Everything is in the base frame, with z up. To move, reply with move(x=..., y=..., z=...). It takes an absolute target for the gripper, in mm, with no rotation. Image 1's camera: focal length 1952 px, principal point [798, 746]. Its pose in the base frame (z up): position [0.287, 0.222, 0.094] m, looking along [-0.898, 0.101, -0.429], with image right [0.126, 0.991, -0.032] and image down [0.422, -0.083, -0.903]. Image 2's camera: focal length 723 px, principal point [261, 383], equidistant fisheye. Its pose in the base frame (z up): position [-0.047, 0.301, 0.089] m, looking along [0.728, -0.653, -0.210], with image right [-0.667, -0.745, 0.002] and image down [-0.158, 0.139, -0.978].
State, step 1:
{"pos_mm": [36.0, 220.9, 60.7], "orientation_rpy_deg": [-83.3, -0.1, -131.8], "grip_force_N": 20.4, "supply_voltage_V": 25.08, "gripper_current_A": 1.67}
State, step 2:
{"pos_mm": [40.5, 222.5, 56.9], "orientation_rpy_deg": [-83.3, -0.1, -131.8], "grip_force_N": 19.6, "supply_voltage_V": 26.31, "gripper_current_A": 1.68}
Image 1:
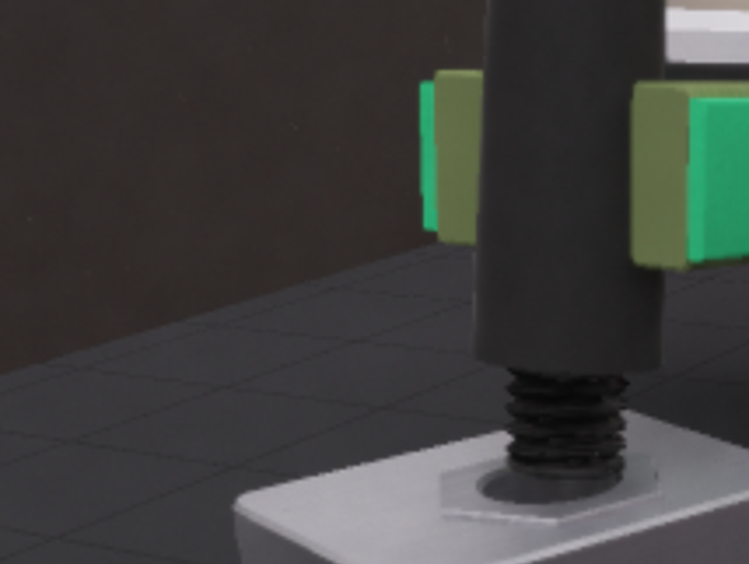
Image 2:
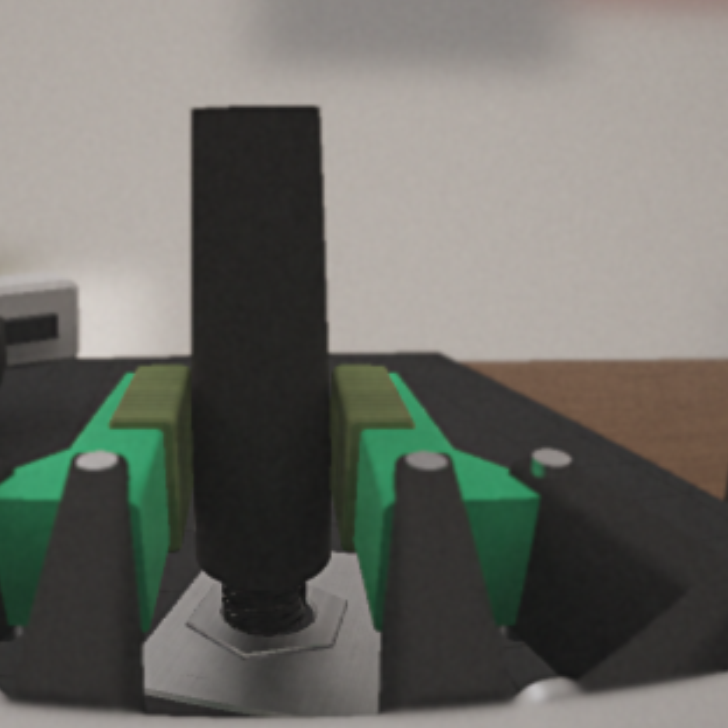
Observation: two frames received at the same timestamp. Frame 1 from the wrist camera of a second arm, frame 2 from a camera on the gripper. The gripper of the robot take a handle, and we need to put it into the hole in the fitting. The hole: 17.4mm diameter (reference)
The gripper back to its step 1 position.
move(x=36.0, y=220.9, z=60.7)
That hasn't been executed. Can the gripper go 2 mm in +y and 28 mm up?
move(x=40.5, y=224.5, z=84.9)
